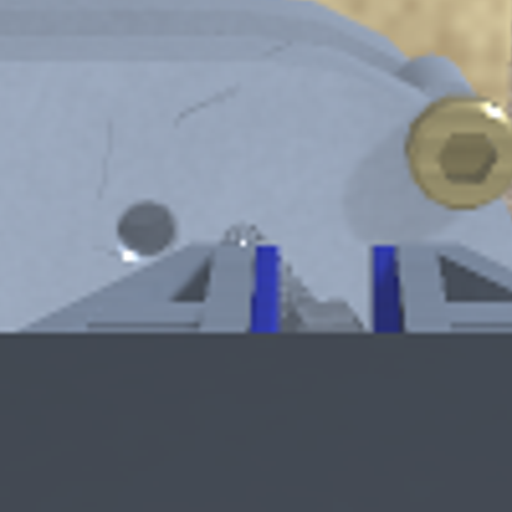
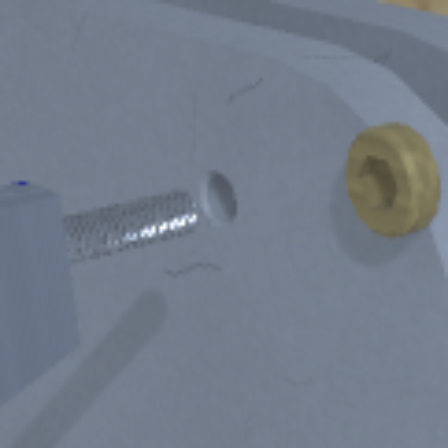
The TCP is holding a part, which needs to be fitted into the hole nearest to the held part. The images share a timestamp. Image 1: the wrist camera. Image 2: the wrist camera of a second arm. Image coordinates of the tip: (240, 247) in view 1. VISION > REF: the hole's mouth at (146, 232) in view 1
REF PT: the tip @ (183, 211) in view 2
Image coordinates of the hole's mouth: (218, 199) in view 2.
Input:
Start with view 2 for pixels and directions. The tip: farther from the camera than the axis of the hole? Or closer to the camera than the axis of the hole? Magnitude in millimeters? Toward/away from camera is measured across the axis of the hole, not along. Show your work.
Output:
View 2: tip at (183, 211), hole at (218, 199)
View 1: tip at (240, 247), hole at (146, 232)
Let g be the gap along the axis, d the offset away from view 2's camera, and s the offset downward in view 2
s ≈ 0.2 mm
In view 2 it looks 2.3 mm out along the axis: 0.82 g + 0.58 d = 2.3
In view 1 it looks 5.2 mm across the axis (right is positive): -0.98 d + 0.2 s = 5.2
Solving: g = 6.5 mm, d = -5.3 mm
Final answer: Closer, 5.3 mm
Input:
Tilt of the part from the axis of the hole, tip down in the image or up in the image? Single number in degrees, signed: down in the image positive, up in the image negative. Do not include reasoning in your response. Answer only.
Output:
0
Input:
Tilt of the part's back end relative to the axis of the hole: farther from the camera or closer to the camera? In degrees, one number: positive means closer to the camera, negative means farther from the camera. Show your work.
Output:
Tip at (183, 211)
10 mm back along its center line: (70, 240)
If it were straight, that would be at (54, 244)
The difference has a component of 13.9 px closer to the camera
At about 8.53 px/mm, that's 13.9 / 8.53 = 1.6 mm
Its back end leans asin(1.6 / 10) = 9° that way, so its tip points farther from the camera
Final answer: 9
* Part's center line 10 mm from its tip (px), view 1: (286, 305)
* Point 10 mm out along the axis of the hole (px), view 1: (155, 297)
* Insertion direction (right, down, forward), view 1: [-0.13, -0.27, 0.95]
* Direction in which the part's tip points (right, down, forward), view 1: [-0.28, -0.21, 0.94]
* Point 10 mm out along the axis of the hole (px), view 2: (97, 229)
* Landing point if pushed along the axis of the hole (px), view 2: (263, 191)
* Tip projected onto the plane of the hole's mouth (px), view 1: (230, 206)
